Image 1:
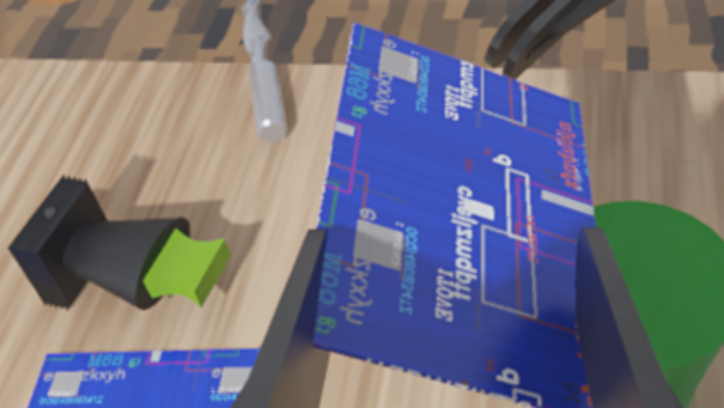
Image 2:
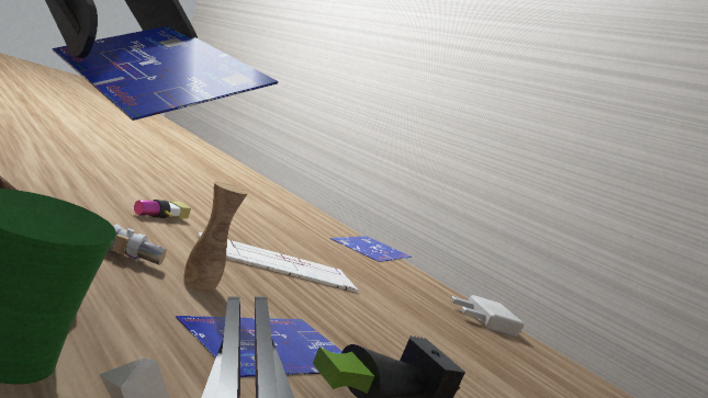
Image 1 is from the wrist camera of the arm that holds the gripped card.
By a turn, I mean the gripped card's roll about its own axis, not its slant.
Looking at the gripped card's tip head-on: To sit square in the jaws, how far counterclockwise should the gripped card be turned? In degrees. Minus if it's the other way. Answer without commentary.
-23
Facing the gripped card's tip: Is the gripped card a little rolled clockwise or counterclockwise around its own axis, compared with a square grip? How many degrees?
counterclockwise, 23°
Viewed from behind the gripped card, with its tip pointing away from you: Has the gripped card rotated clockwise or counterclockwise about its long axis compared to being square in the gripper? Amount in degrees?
clockwise, 23°
